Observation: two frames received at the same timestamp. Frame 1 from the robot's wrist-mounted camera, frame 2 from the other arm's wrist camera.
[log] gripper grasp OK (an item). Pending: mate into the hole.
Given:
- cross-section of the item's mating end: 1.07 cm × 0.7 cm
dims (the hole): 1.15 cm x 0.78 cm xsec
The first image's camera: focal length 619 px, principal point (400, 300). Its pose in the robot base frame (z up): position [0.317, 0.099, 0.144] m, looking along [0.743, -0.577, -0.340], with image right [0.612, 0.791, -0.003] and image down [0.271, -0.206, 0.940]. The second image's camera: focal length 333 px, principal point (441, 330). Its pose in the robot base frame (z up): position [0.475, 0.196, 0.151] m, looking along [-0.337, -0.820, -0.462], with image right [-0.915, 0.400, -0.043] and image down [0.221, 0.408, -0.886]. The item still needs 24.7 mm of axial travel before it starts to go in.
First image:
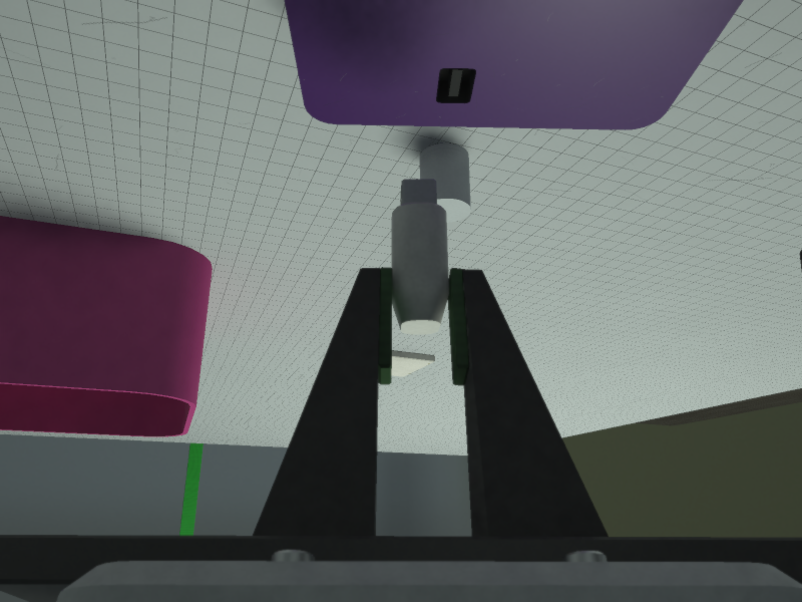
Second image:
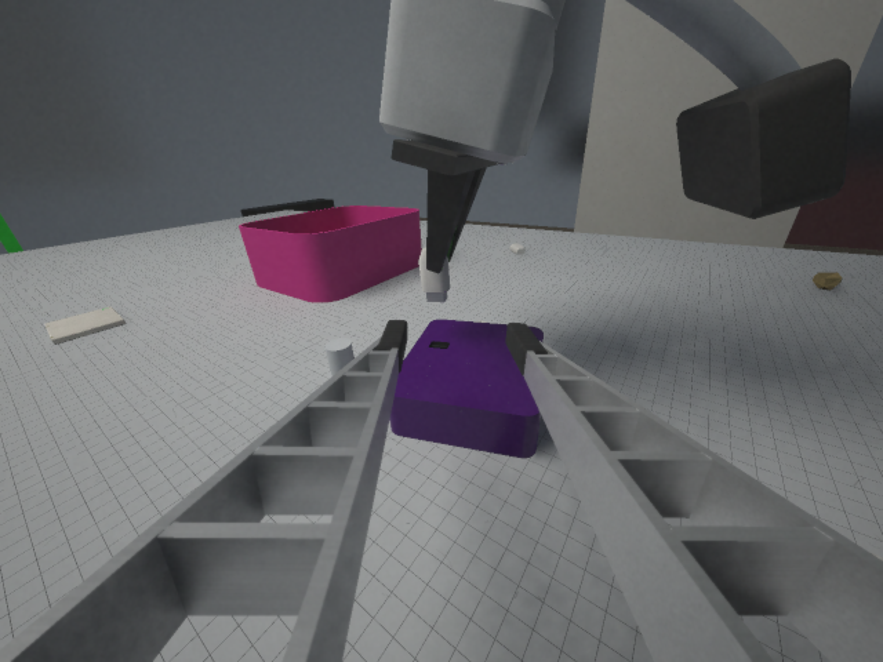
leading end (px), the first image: (417, 191)
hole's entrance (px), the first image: (455, 86)
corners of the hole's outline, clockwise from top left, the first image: (439, 67), (477, 68), (469, 103), (435, 103)
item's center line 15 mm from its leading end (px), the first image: (419, 258)
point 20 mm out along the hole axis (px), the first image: (458, 165)
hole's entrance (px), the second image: (439, 344)
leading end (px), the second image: (437, 299)
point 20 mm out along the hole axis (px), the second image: (437, 313)
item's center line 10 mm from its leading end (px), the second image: (435, 283)
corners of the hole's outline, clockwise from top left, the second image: (431, 340), (450, 342), (447, 349), (428, 347)
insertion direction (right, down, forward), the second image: [0.04, 0.89, 0.46]
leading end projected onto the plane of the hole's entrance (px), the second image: (439, 337)
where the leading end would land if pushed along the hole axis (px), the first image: (417, 92)
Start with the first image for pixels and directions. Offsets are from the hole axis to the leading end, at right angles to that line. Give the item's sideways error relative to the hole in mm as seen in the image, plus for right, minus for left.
-8 mm
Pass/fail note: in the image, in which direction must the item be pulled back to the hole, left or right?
Right
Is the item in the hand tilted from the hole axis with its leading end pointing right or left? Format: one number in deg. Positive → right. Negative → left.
-1
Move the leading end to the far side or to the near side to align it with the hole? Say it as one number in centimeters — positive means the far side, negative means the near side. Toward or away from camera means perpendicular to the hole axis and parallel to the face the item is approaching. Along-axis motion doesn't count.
-0.2
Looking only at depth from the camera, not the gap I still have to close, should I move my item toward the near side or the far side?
Toward the near side.
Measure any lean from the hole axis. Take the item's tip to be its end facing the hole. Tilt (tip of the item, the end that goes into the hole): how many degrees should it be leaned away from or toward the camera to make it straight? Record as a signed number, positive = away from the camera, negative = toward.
2°
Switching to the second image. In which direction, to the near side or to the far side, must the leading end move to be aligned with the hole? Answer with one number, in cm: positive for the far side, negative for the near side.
-0.9
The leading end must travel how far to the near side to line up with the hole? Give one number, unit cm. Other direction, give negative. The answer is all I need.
0.9
